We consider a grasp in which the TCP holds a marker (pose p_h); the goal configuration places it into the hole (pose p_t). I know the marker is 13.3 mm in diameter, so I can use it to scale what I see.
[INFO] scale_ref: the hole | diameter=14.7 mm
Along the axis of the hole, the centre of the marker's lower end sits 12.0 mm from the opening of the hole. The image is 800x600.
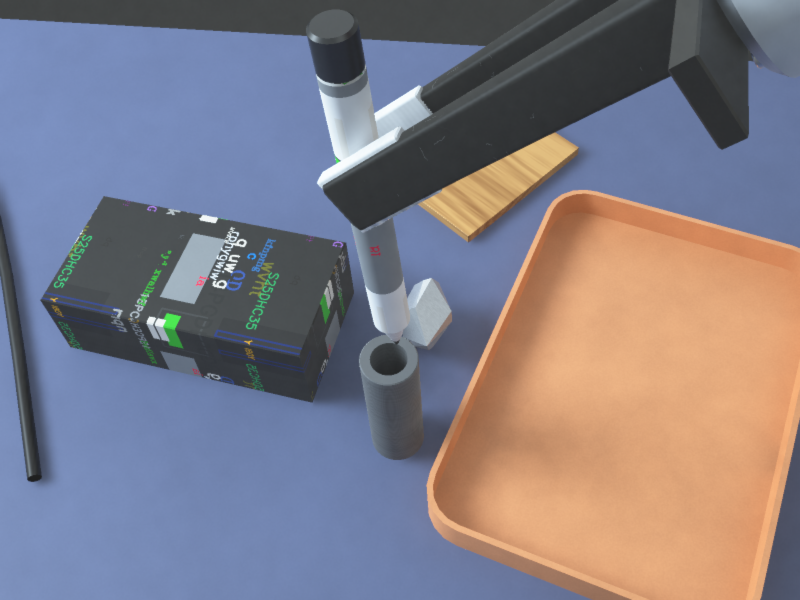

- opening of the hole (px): (388, 359)
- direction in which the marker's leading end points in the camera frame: [0.11, 0.59, 0.80]
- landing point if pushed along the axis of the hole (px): (398, 359)
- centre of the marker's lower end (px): (396, 342)

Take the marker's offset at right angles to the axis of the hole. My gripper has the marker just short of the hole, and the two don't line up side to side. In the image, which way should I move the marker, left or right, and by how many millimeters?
Left, 3.7 mm

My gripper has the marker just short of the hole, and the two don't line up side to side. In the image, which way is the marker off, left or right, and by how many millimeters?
Right, 3.7 mm
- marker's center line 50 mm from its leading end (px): (379, 259)

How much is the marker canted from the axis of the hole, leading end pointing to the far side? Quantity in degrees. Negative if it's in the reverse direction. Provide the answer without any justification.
-1

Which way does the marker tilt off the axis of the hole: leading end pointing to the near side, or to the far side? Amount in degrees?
near side, 1 degree
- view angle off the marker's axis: 34 degrees

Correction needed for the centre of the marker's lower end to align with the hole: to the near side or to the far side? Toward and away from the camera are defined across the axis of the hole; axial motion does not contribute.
far side

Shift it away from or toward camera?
Away

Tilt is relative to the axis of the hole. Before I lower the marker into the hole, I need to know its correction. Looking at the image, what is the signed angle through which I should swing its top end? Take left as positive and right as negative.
-3°

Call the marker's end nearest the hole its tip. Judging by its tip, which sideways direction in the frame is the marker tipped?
Right
